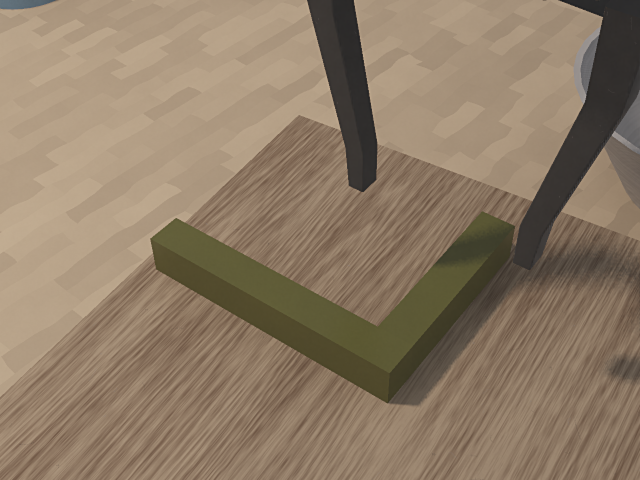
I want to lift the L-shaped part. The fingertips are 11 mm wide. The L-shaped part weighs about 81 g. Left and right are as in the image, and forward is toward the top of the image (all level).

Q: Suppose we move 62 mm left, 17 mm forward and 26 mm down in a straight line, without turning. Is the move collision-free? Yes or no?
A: Yes
